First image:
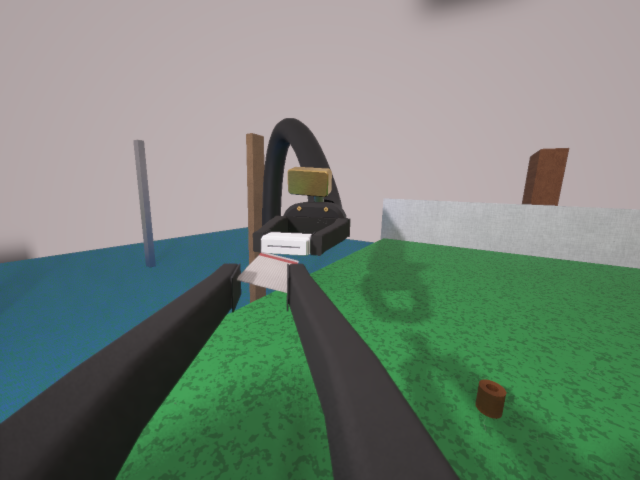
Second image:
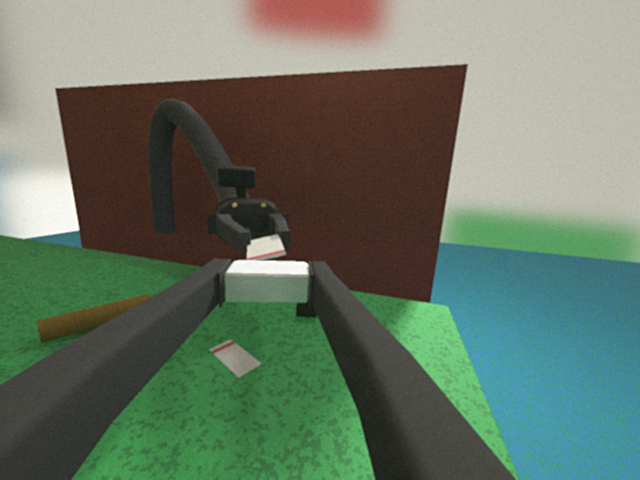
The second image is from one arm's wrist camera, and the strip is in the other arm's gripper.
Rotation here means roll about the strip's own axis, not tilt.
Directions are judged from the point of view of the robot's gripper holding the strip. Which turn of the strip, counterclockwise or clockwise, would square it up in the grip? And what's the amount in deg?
Counterclockwise, 13°
